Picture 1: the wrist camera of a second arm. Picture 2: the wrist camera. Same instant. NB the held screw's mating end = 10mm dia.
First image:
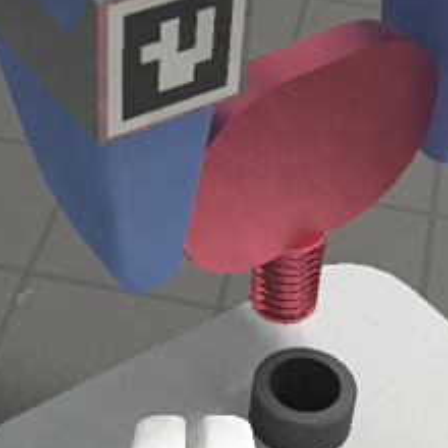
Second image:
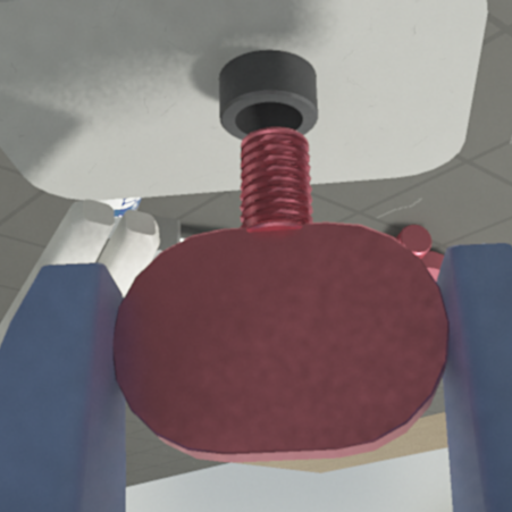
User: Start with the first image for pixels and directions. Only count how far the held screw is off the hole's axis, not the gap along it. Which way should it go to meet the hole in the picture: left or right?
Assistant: Right
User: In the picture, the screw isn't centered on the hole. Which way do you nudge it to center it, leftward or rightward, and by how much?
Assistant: Rightward, 5 mm
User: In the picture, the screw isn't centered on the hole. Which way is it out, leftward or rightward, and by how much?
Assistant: Leftward, 5 mm
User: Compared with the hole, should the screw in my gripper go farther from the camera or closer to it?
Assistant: It should go closer to the camera.
